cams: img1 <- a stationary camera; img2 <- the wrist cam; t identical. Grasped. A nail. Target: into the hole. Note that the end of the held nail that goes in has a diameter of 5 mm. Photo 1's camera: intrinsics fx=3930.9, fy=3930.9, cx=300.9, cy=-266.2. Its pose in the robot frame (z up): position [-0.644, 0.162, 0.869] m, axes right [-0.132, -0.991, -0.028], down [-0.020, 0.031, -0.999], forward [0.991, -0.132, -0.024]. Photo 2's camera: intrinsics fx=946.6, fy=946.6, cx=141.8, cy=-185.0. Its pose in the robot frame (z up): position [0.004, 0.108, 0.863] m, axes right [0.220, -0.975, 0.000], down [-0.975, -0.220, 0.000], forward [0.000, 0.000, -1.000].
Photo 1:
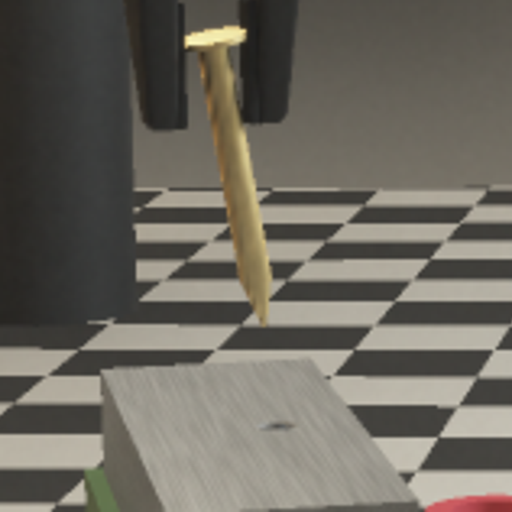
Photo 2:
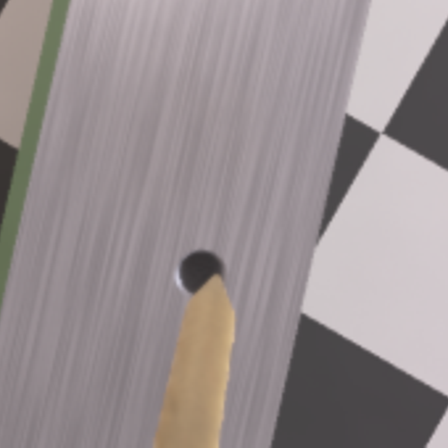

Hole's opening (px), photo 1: (277, 425)
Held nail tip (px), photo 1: (264, 326)
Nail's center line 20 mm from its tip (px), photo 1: (241, 201)
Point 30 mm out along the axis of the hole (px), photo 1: (271, 230)
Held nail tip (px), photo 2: (217, 278)
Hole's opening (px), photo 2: (201, 275)
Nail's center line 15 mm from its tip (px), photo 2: (201, 363)
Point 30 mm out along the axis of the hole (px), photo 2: (222, 439)
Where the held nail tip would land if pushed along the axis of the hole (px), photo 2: (207, 220)
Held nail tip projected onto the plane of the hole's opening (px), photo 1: (267, 417)

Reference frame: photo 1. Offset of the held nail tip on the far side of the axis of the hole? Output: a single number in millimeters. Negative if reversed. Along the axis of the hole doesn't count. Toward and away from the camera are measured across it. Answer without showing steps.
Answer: 6.5

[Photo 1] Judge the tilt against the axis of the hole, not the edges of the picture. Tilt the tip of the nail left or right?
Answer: Left

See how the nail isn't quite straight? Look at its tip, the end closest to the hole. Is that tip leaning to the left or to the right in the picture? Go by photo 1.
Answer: Right

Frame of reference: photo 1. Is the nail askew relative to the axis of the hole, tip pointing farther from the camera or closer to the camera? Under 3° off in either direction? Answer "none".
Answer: Farther

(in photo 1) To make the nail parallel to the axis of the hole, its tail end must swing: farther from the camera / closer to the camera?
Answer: Farther
